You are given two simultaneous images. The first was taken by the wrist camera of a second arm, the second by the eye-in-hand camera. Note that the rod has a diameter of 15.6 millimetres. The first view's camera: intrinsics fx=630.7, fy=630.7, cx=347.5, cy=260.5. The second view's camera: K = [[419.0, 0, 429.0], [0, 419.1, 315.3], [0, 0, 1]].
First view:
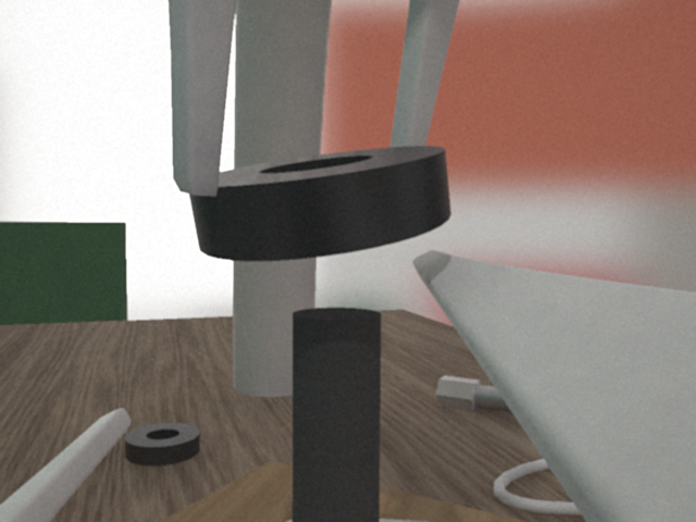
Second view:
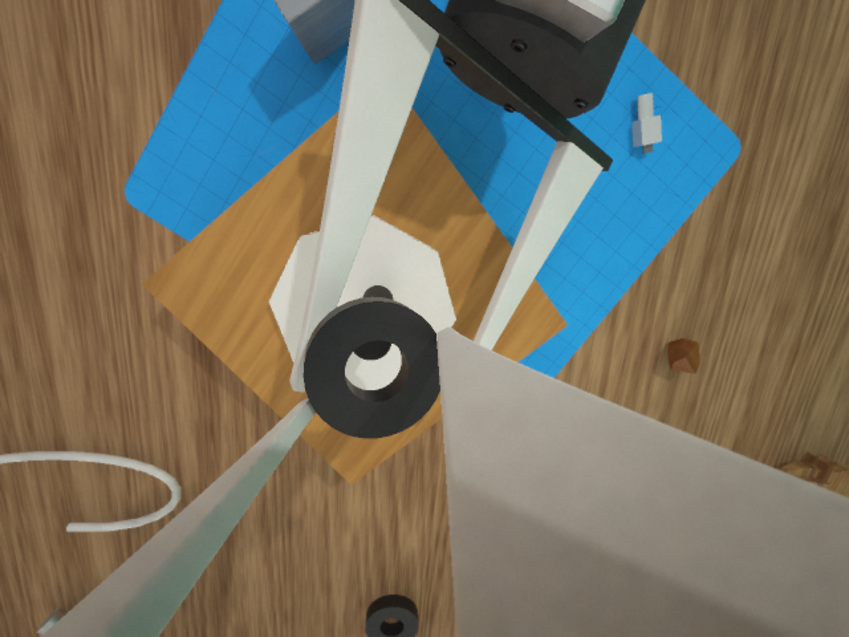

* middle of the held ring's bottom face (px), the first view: [325, 228]
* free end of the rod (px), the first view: [336, 313]
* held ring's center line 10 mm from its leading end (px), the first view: [317, 171]
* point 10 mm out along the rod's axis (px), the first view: [337, 256]
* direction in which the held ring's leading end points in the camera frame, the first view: [0.13, 0.96, 0.24]
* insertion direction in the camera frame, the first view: [-0.01, 1.00, 0.06]
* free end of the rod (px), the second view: [370, 340]
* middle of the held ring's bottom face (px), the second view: [372, 361]
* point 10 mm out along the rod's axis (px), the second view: [368, 350]
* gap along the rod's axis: 15 mm
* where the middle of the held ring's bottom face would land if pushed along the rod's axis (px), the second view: [374, 346]
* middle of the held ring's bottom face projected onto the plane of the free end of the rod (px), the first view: [324, 312]
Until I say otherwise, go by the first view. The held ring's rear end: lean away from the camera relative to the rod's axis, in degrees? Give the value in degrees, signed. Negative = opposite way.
-10
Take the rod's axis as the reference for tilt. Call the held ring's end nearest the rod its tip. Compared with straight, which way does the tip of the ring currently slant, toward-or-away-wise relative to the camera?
Away from the camera
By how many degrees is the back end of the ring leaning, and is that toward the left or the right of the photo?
8°, toward the left.
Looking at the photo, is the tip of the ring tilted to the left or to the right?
To the right.
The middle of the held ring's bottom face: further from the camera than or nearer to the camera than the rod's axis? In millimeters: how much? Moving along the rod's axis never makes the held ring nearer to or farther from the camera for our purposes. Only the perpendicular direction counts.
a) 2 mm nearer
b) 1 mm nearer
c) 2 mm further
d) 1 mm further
c
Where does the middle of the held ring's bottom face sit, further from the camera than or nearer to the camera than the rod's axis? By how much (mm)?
further, 2 mm
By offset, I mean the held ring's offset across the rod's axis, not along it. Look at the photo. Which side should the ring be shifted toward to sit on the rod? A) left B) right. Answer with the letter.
B
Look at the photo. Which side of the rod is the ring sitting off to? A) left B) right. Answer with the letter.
A
